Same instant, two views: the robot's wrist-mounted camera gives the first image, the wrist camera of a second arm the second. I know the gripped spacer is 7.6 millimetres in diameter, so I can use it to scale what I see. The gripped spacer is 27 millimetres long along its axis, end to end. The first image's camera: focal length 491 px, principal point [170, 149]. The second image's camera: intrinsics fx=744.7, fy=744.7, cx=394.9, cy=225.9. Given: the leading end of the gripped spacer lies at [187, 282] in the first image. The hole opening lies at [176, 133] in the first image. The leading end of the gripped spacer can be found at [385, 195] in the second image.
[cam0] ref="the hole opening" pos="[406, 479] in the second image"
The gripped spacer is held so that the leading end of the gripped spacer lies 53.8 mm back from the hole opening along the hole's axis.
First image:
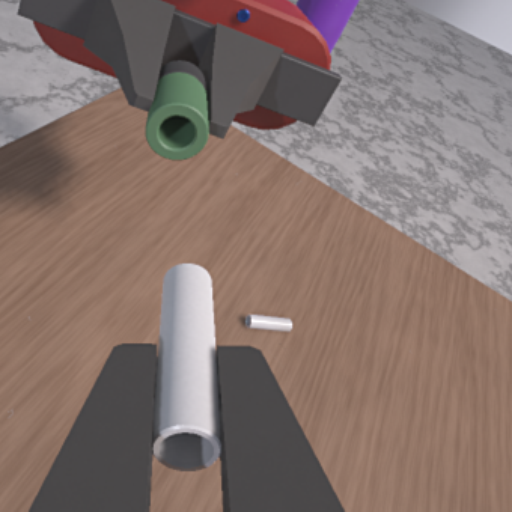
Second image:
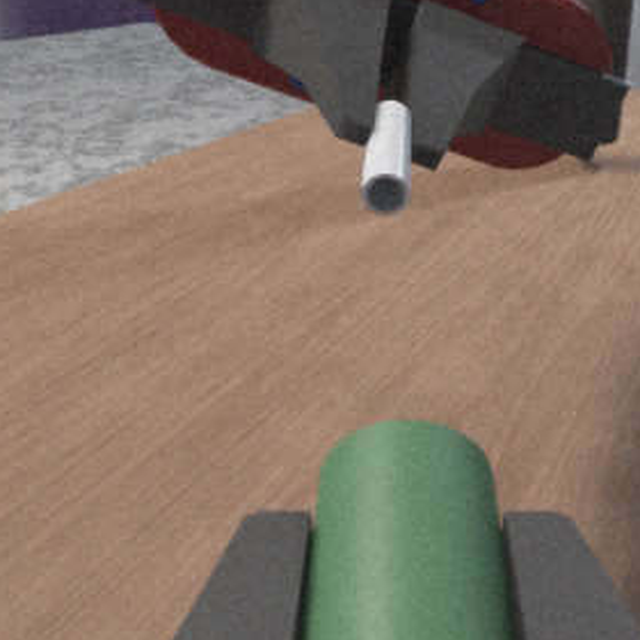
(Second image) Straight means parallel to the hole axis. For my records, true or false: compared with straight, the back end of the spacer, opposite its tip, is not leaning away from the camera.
True
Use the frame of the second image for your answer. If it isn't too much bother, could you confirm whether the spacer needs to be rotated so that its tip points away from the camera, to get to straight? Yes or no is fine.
No
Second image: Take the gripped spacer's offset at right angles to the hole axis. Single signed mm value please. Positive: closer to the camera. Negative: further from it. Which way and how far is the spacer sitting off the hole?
1.7
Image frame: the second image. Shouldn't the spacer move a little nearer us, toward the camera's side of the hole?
No
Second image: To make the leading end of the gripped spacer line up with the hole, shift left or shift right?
Right
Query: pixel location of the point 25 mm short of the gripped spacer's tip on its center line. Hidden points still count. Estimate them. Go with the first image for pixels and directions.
[186, 433]
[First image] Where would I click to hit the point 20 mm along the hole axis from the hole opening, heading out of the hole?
[174, 174]
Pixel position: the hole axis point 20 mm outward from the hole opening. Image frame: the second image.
[404, 343]
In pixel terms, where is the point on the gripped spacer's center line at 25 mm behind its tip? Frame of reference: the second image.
[390, 124]
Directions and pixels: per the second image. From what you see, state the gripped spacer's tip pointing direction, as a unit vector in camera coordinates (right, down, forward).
[-0.02, 0.56, -0.83]
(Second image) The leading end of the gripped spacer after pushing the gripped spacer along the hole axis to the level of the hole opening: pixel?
[379, 467]
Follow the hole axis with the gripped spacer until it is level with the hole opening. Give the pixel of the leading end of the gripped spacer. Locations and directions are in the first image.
[188, 131]
